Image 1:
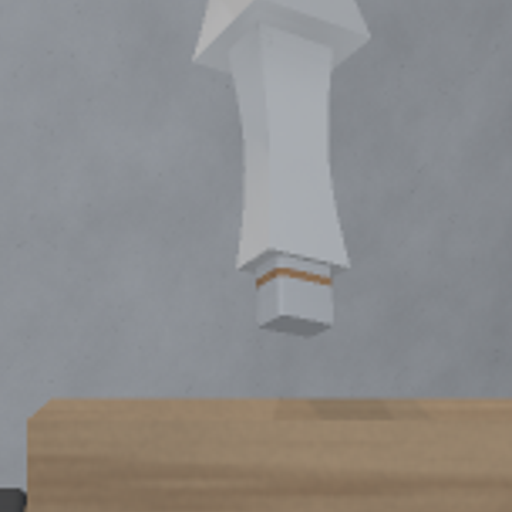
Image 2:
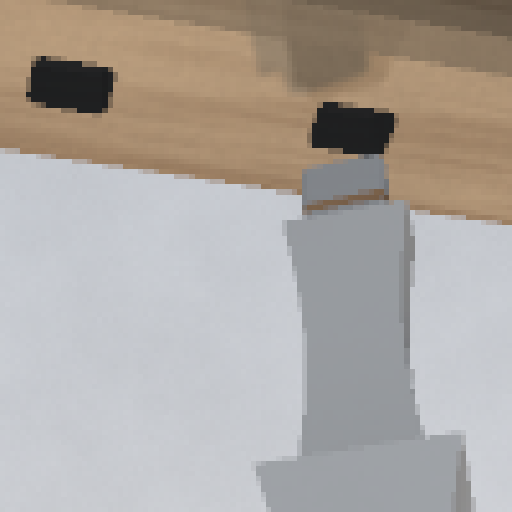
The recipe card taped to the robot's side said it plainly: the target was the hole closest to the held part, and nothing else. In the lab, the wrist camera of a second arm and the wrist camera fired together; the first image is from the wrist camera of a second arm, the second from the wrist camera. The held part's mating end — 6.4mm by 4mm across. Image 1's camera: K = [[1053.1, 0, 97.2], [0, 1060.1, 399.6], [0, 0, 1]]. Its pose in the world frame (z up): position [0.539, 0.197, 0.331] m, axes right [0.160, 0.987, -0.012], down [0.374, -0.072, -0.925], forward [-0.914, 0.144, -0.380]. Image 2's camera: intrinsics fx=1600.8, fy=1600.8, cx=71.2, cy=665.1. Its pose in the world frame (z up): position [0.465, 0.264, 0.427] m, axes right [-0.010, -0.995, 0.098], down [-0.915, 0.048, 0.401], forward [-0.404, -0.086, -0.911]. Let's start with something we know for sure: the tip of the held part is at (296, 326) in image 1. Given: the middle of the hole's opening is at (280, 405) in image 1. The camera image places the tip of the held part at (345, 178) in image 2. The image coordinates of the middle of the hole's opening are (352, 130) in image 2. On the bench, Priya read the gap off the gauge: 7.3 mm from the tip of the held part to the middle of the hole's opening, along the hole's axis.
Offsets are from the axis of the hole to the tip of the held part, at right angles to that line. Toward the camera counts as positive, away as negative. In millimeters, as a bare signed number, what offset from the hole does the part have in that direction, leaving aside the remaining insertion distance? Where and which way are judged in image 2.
1

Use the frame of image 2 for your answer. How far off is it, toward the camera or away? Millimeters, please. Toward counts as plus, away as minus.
+1 mm

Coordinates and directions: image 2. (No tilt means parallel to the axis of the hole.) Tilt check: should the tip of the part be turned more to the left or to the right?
left

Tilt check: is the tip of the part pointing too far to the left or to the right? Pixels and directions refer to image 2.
right

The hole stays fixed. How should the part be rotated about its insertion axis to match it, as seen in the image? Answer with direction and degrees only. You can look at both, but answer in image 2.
clockwise 27.1 degrees

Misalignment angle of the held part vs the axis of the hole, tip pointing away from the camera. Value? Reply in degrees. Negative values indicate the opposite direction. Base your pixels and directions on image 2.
-10.0

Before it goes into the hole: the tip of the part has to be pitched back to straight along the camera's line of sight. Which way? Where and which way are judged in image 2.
Away from the lens
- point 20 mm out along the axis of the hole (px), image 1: (276, 193)
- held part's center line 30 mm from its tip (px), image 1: (280, 47)
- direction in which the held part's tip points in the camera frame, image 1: [0.00, 0.96, -0.29]
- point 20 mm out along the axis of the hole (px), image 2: (384, 285)
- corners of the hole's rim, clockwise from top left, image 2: (320, 100), (400, 113), (383, 158), (305, 146)
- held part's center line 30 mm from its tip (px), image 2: (368, 498)
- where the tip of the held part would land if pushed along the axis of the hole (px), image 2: (334, 125)
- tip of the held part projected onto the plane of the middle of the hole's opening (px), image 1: (297, 405)
